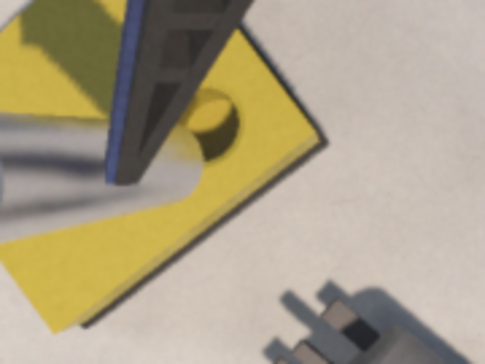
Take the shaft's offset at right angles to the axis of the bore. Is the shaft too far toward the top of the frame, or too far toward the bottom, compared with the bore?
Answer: Too far toward the bottom

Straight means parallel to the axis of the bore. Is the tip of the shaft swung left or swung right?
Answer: It's swung right.

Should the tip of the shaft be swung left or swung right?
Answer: It should be swung left.

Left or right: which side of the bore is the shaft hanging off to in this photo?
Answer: left

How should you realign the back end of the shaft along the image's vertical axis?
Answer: Tilt it up

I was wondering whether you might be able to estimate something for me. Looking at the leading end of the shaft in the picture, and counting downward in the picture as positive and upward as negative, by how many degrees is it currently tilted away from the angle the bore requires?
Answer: -4°

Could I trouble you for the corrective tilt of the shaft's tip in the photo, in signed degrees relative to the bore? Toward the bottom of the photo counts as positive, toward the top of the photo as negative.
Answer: +4°
